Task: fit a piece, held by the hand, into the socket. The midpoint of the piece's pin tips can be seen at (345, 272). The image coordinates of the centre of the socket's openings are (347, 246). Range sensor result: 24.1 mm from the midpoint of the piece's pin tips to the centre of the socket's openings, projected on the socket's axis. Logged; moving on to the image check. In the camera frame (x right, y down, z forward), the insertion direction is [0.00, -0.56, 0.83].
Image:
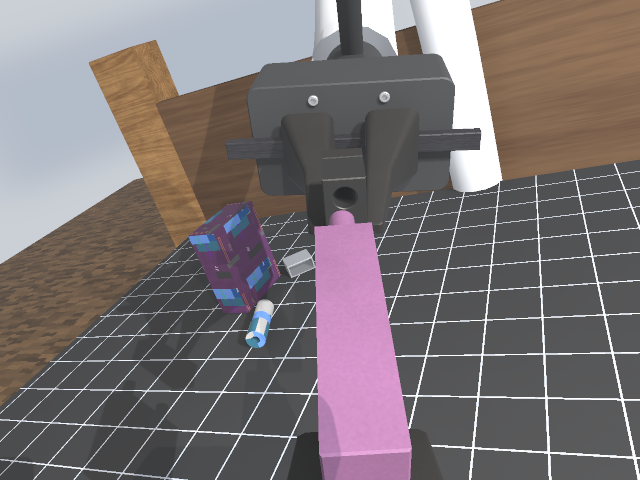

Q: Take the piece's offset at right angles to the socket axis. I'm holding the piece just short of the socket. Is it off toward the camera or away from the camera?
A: It's off toward the camera.
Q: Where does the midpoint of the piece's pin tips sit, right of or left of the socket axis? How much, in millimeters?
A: 1.4 mm left
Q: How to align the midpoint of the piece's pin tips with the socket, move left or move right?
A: right
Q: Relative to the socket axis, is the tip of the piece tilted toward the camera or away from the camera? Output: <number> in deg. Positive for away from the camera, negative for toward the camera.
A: -2
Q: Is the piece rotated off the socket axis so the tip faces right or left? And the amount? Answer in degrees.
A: 1° left
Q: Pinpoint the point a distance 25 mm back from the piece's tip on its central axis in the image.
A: (350, 333)
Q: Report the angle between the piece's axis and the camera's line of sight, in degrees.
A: 40
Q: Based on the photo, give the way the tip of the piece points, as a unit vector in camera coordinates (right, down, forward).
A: [-0.02, -0.59, 0.80]
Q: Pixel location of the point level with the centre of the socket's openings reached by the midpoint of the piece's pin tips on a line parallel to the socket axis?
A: (342, 229)
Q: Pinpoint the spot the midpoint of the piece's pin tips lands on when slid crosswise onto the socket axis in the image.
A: (350, 290)
